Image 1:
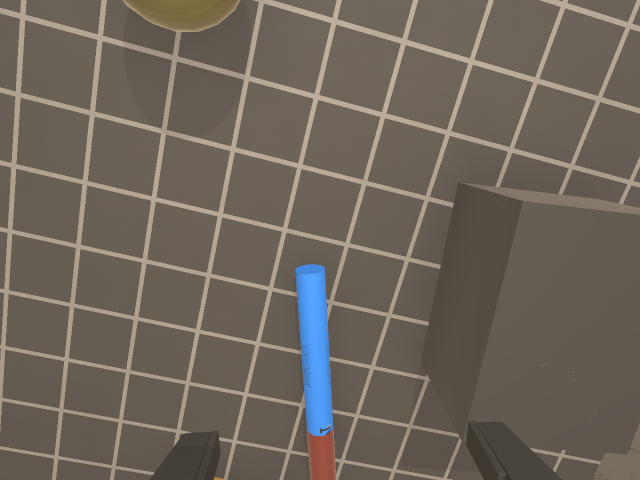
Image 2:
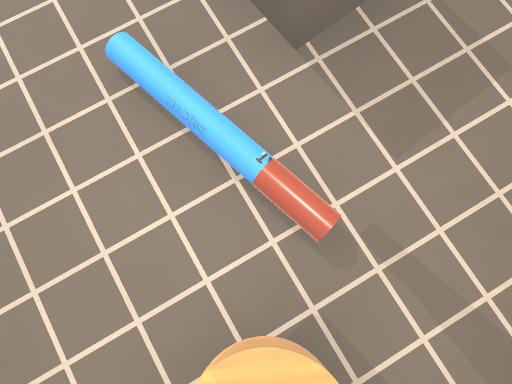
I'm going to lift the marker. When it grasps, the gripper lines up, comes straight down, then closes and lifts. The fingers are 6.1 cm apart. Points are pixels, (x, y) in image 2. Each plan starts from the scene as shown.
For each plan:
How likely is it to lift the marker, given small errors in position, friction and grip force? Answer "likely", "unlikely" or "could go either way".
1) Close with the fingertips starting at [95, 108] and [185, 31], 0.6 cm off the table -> likely
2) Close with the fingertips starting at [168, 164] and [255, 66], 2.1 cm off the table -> unlikely
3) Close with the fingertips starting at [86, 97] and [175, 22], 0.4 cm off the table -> likely
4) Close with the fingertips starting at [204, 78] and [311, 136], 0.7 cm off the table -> unlikely
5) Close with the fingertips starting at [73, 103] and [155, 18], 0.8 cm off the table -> likely
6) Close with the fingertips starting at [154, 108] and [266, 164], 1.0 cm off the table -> unlikely
